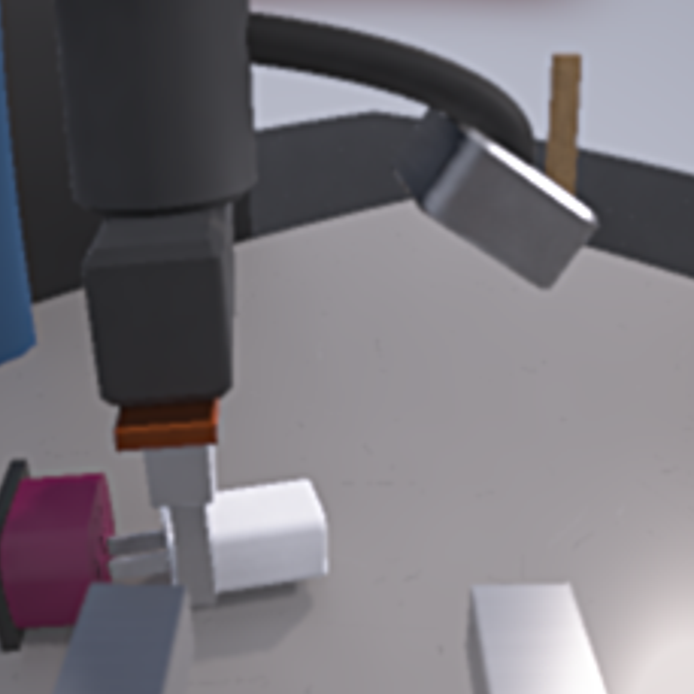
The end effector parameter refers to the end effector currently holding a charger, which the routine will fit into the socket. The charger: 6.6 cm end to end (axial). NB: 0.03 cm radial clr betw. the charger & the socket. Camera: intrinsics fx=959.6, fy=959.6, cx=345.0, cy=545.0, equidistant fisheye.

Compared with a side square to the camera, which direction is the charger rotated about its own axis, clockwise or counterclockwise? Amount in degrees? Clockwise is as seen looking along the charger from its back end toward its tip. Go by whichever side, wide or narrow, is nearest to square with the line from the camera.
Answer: Hard to tell from this view: somewhere between 29° counterclockwise and 61° counterclockwise. I'd look again from closer, or from another side.

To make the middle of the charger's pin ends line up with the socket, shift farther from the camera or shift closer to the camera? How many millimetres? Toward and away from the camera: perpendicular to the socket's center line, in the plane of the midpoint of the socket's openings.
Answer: Can't tell exactly from this view: somewhere between 19.0 mm closer and 2.0 mm farther. A closer look or another angle would help.
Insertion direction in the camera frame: [-1.00, 0.07, -0.07]
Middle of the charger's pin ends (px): [108, 558]
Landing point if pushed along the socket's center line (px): [100, 559]
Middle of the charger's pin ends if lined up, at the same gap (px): [107, 556]
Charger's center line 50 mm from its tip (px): [266, 534]

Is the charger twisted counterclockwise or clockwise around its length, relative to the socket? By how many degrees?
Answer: Can't tell exactly from this view: probably between 8° clockwise and 23° counterclockwise. I'd look again from closer, or from another side.

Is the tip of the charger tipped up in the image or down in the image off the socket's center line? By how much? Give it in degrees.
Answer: Down, 5°

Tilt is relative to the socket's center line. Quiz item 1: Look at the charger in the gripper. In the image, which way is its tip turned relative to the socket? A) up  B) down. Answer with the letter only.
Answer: B
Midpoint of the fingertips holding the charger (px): [202, 554]

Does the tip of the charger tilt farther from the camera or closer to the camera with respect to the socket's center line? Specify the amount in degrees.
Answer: Closer, 7°
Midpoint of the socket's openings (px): [100, 557]
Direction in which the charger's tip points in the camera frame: [-0.97, 0.15, -0.19]
